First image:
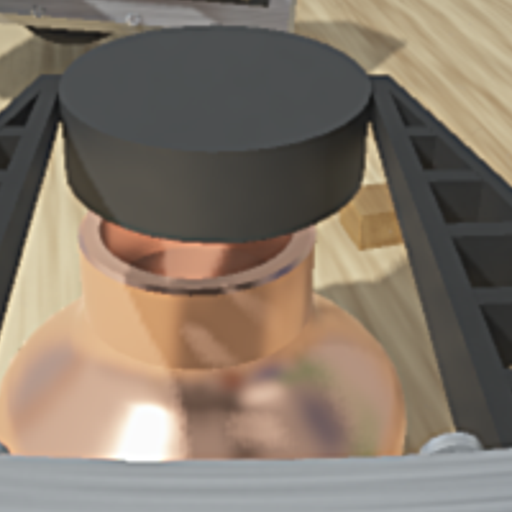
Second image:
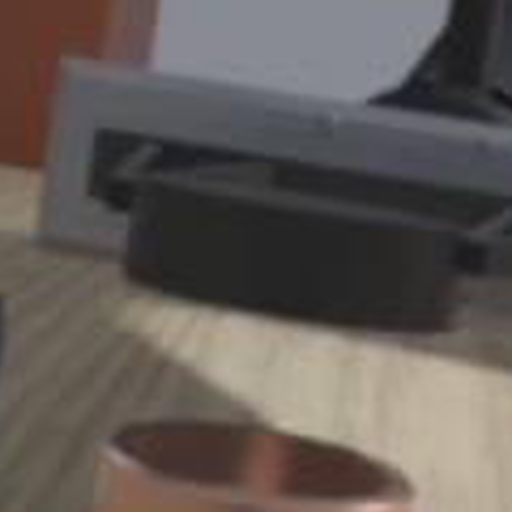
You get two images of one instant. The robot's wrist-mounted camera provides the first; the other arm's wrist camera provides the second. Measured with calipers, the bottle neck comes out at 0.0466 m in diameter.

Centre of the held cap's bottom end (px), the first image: (215, 163)
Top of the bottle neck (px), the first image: (196, 224)
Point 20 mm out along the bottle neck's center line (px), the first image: (195, 131)
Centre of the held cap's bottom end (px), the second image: (285, 300)
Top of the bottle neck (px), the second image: (262, 459)
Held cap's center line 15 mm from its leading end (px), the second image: (301, 205)
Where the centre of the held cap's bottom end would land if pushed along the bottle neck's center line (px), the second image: (262, 435)
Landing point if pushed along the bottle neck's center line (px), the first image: (215, 269)
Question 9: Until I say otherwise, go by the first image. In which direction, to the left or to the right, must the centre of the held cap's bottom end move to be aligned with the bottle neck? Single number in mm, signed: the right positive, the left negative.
-3
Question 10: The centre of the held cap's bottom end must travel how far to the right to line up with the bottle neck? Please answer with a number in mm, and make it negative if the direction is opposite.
-3
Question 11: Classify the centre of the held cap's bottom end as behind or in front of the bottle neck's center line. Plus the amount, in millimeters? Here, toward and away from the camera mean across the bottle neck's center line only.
In front, 16 mm
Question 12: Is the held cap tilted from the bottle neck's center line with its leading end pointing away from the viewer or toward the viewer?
Away
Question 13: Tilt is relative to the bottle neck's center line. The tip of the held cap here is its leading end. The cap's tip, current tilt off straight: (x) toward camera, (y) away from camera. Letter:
y
